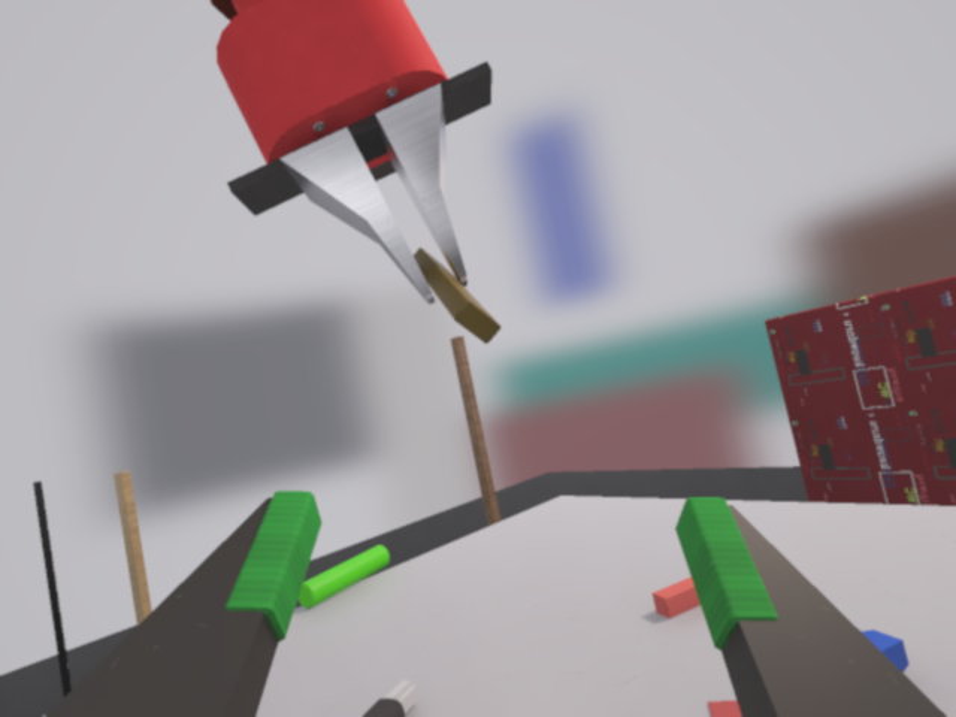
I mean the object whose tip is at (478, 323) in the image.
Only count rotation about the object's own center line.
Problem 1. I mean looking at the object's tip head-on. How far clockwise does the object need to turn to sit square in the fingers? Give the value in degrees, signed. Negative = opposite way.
+25.2
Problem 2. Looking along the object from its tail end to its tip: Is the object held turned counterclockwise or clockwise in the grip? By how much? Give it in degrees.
clockwise, 25.2 degrees
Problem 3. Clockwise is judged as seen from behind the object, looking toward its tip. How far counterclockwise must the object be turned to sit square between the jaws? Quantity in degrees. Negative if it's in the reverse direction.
+25.2
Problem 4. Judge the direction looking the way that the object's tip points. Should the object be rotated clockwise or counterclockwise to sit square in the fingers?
counterclockwise
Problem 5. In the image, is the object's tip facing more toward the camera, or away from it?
toward
